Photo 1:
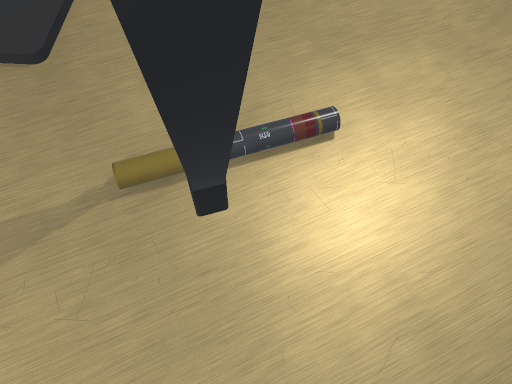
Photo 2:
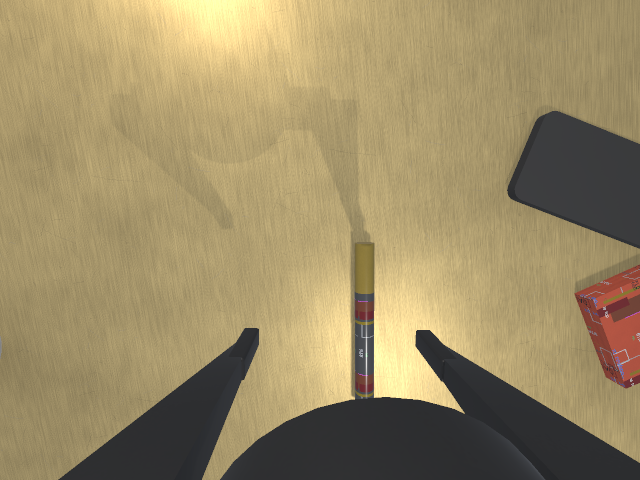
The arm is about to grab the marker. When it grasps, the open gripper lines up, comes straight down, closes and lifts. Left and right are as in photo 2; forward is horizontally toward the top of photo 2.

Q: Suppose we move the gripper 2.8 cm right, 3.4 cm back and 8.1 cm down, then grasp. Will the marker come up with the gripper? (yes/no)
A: yes

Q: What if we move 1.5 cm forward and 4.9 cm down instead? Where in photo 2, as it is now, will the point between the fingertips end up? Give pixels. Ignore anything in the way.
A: (332, 288)

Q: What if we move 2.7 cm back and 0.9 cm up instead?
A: (338, 394)

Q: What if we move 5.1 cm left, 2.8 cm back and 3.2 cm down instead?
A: (257, 358)

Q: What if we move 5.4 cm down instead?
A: (332, 305)
